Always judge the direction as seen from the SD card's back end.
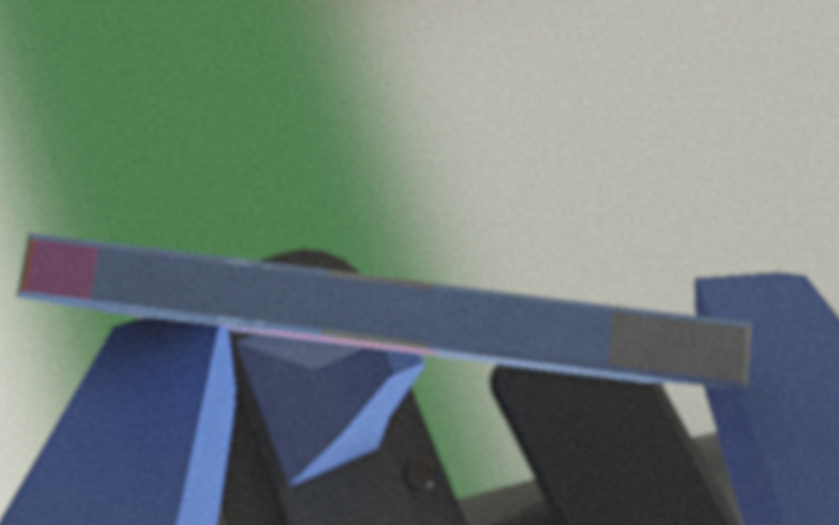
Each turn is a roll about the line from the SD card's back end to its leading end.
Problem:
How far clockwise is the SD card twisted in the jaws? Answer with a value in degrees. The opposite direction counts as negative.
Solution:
11
